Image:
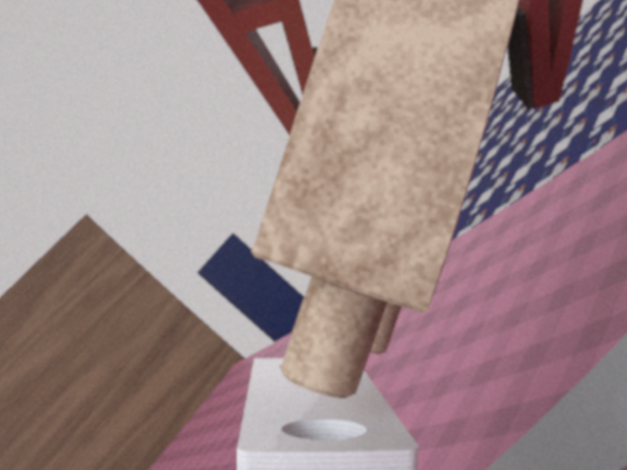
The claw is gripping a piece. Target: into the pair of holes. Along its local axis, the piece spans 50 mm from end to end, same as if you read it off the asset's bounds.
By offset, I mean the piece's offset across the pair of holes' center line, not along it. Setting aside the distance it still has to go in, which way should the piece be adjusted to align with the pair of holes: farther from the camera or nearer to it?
Nearer

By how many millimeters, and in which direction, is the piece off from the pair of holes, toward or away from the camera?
2 mm away from the camera

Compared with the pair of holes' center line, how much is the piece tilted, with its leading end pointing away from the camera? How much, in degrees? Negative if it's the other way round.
1.1

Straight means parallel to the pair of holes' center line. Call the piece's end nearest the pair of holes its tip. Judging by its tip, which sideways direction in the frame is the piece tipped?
Left

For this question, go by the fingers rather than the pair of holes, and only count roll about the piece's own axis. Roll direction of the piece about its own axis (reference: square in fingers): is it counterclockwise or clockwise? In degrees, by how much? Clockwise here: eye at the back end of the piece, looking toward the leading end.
clockwise, 9.0°

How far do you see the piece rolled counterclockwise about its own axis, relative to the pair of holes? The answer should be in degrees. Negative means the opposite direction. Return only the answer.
-13.6

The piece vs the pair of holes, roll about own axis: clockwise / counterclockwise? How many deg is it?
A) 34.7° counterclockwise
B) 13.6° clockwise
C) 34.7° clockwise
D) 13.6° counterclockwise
B

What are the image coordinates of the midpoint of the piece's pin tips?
(342, 362)

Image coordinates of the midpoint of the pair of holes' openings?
(313, 391)

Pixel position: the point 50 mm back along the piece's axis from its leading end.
(450, 19)

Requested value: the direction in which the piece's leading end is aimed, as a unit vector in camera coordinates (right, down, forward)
[-0.31, 0.95, -0.05]

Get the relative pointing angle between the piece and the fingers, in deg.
50.7°

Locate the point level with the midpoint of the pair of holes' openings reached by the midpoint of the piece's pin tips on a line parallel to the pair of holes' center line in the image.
(342, 389)

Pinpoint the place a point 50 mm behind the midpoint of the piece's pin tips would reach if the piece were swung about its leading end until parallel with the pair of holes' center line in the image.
(342, 5)

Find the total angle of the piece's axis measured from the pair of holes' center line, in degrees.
17.9°
